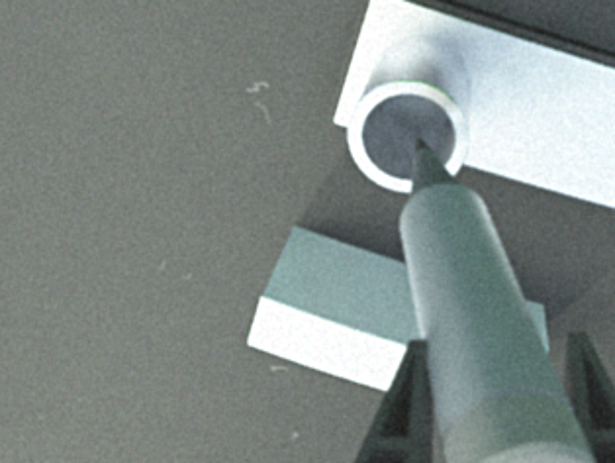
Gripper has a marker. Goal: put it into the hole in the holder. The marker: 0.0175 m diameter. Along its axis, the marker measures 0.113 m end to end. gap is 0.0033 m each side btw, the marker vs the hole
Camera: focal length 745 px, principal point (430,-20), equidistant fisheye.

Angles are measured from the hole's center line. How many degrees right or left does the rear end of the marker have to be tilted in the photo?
10.4° left.

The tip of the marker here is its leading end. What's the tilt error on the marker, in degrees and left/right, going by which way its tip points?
10.4° left

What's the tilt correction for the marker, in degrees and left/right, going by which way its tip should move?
10.4° right

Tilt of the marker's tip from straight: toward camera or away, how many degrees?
Away, 2.4°

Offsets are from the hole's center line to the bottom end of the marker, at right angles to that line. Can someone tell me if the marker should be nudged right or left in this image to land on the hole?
It should be nudged left.
